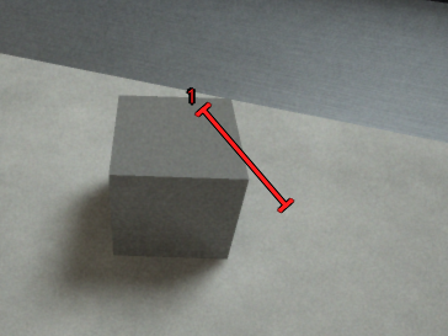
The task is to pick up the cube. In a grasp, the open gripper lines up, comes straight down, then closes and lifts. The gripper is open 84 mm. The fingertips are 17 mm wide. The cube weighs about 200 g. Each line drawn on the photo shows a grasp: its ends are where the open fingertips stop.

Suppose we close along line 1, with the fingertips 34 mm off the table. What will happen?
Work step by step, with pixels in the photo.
Open fingertips: (203, 109) and (285, 205)
Way in: clear.
The fingers overlap it by 27 mm from their tips.
They meet a corner or a slope.
That's too steep for friction to hold.
Answer: It slips out as the fingers close.
